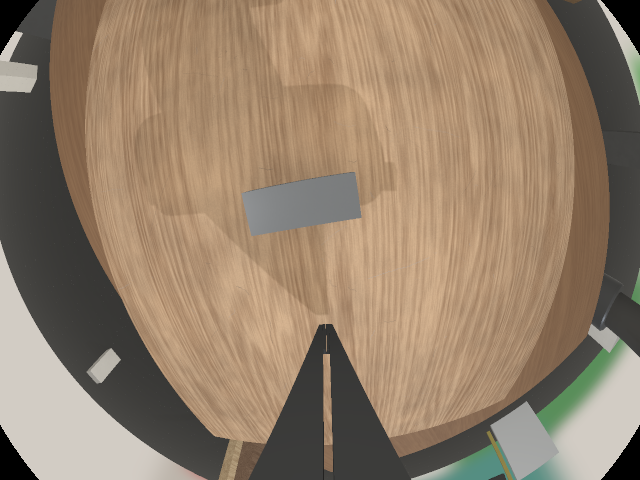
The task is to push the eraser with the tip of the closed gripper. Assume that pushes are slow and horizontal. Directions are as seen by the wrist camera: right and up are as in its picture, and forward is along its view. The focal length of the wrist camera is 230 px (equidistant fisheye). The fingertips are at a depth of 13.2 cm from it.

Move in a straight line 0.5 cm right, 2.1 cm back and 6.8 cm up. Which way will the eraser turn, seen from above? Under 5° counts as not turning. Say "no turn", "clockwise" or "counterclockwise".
counterclockwise
